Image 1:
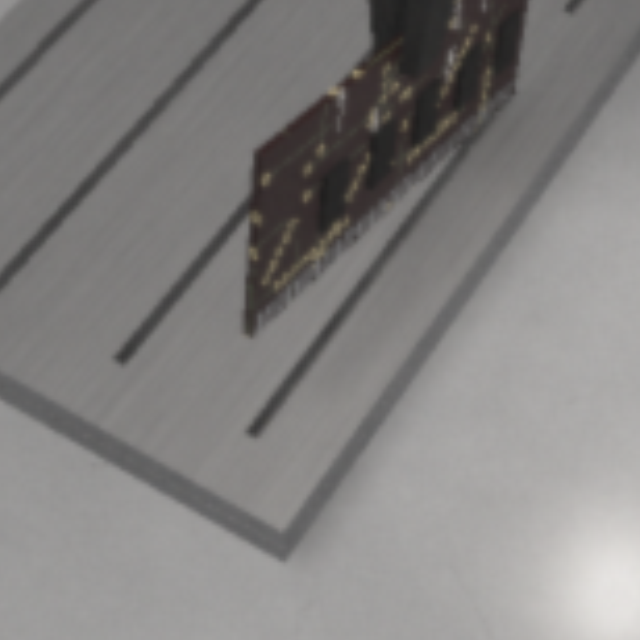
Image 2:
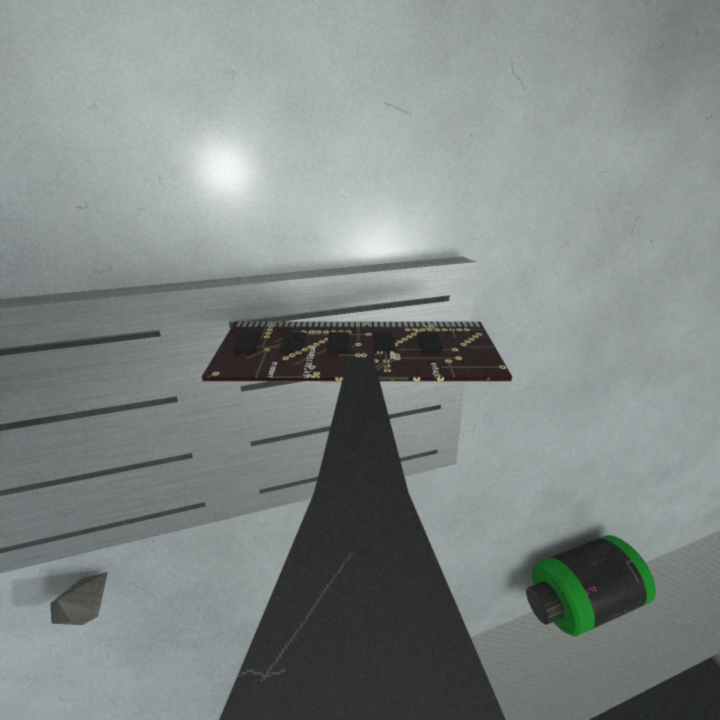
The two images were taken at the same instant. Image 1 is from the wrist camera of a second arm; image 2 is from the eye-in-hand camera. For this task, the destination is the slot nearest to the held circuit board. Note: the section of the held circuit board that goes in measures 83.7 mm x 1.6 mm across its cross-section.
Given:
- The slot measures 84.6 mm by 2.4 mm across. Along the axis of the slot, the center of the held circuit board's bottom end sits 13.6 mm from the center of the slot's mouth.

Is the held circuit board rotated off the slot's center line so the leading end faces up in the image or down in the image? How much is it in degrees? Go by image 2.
up, 6 degrees
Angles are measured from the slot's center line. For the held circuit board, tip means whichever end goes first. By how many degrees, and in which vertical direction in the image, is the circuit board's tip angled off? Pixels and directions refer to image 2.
6° up
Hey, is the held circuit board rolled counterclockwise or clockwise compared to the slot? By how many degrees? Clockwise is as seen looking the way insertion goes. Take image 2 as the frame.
0 degrees
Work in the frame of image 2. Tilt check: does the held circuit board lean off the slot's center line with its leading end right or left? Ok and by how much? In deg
right, 17 degrees
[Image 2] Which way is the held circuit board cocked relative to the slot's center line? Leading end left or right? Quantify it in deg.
right, 17 degrees
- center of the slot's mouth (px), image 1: (390, 249)
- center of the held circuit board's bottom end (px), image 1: (392, 202)
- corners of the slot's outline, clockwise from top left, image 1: (502, 89), (514, 94), (261, 434), (248, 427)
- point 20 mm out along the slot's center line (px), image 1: (393, 180)
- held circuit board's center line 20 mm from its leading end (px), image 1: (403, 102)
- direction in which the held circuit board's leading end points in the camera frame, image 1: [-0.12, 0.81, 0.58]
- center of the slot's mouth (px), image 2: (347, 310)
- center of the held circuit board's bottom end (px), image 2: (357, 323)
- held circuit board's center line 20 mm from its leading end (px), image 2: (357, 353)
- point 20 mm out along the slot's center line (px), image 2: (363, 329)
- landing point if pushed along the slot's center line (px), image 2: (347, 310)
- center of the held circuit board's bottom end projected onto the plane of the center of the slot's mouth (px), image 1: (390, 248)
